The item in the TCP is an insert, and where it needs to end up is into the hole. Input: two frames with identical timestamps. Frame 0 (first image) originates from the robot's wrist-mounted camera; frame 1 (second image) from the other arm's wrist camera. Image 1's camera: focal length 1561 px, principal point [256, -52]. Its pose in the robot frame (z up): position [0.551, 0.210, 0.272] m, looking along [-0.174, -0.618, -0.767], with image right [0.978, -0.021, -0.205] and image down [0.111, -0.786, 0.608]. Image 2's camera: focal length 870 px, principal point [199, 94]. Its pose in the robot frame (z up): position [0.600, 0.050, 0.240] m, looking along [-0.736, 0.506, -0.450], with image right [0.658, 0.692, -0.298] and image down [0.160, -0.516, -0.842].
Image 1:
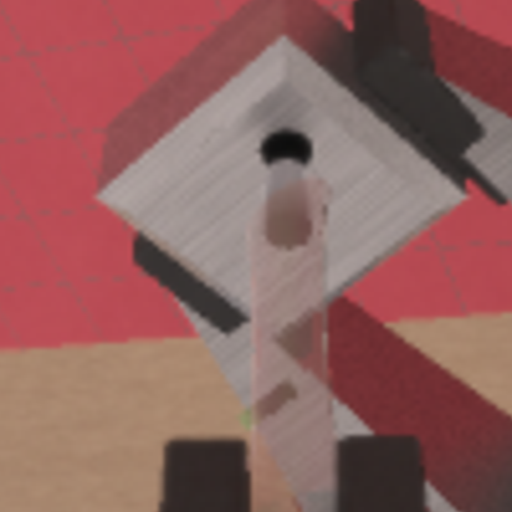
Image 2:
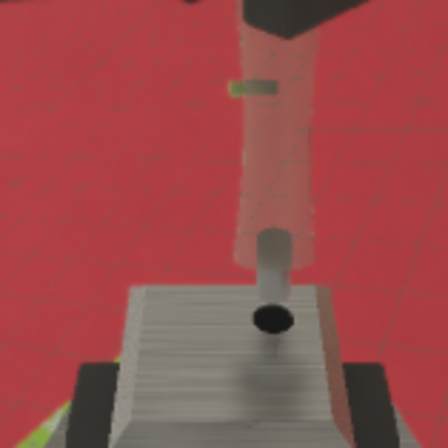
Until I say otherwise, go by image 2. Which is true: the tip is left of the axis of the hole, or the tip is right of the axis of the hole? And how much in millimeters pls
0.0 mm
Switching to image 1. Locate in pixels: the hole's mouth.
[286, 151]
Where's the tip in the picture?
[287, 176]
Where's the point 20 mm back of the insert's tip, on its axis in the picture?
[289, 313]
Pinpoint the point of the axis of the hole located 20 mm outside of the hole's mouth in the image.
[288, 281]
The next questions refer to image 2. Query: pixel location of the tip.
[273, 292]
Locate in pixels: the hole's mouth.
[273, 318]
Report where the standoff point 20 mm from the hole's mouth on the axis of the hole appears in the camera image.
[275, 189]
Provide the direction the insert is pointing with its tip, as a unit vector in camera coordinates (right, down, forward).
[0.02, 0.88, 0.48]
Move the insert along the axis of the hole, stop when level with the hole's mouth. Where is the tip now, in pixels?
[273, 318]
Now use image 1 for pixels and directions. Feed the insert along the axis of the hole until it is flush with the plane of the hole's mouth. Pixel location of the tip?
[286, 151]
